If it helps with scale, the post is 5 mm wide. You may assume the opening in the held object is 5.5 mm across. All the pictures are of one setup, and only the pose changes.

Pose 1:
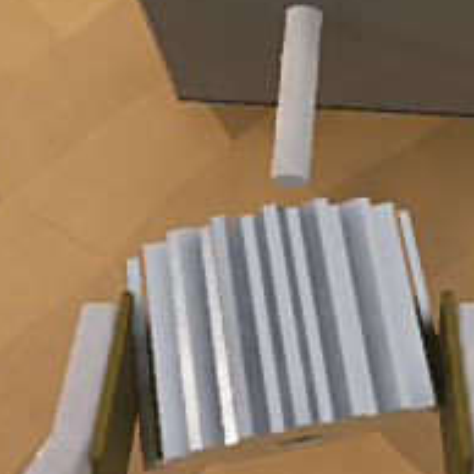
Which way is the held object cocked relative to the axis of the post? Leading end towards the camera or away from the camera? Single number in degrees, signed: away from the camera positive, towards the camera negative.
+1

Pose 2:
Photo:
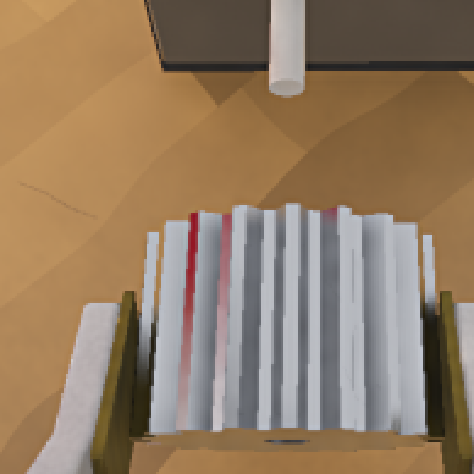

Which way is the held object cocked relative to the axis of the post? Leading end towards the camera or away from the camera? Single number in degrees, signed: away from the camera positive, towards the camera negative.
-5

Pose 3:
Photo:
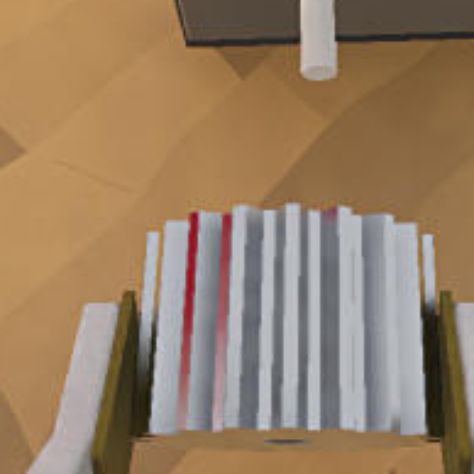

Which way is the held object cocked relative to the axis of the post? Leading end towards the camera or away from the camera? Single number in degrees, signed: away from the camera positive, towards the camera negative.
-2

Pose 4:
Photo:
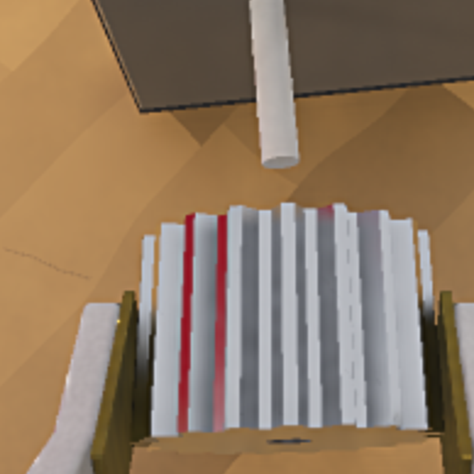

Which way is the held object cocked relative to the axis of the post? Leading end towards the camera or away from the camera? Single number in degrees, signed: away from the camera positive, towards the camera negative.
0

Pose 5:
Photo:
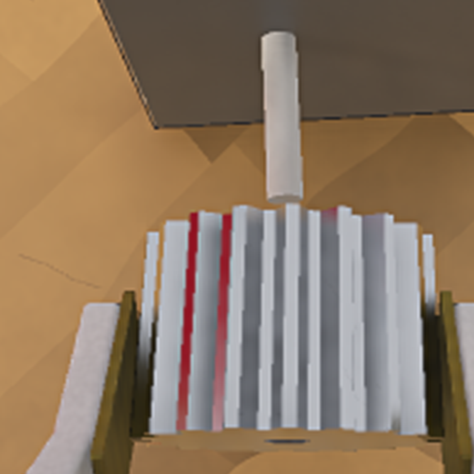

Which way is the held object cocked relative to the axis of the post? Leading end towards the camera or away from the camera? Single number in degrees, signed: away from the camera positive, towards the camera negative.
+1
